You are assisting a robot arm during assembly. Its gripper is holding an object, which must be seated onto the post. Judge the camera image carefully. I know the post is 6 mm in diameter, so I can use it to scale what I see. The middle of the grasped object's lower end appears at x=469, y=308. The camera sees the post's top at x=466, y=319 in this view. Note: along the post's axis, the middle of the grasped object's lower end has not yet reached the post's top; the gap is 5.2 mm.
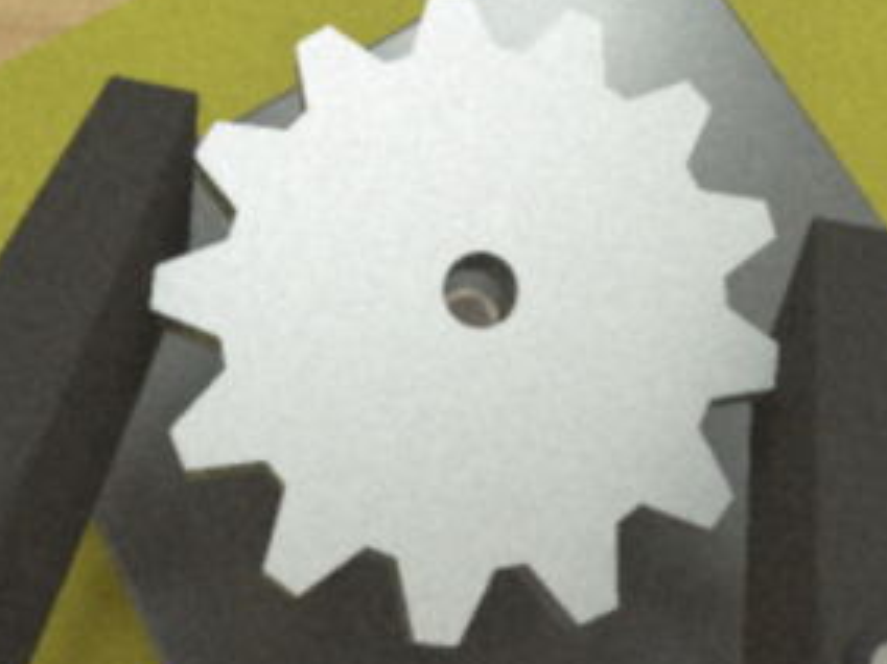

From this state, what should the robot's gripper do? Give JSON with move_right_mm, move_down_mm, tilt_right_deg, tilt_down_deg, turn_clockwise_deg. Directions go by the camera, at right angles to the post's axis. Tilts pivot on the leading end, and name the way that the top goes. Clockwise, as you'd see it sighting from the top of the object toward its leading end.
{"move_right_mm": -0.1, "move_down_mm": -0.1, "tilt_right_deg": -5, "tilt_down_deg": -1, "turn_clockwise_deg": 0}
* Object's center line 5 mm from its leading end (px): x=476, y=296
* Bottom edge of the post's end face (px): x=465, y=344
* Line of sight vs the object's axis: 13 degrees
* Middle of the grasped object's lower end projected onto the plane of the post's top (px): x=467, y=320
